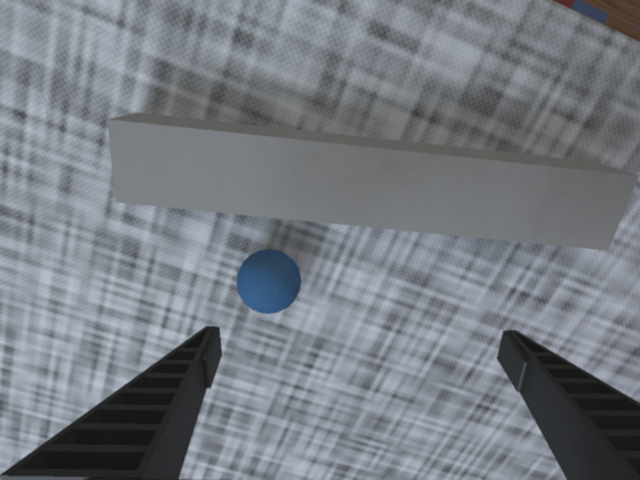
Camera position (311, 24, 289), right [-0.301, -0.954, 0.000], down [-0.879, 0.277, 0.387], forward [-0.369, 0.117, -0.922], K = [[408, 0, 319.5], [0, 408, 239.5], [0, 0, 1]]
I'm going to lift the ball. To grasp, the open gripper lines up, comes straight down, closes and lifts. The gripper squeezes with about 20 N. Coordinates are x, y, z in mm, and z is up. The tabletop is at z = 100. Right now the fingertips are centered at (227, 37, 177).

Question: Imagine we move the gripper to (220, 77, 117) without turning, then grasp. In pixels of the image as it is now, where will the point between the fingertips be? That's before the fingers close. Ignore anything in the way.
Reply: (273, 296)

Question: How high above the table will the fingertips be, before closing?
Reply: 17 mm

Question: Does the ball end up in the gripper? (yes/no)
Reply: yes
